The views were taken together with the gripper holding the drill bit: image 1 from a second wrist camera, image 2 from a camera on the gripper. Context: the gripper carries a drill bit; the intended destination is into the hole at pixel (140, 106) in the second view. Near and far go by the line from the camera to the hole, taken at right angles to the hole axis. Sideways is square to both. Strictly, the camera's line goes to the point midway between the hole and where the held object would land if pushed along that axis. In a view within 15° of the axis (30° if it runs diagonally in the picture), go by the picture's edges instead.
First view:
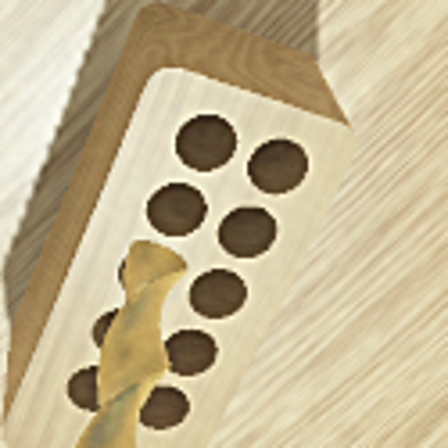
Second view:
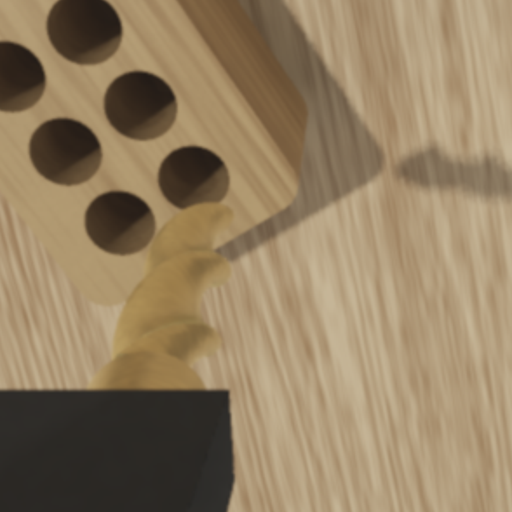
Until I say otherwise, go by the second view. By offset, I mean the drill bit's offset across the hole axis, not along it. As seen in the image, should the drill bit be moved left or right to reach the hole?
Left
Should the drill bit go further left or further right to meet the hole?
left
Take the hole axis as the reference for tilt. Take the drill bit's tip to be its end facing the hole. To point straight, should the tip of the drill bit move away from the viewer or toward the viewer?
toward
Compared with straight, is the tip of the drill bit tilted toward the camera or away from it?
The tip is tilted 10.9° away from the camera.
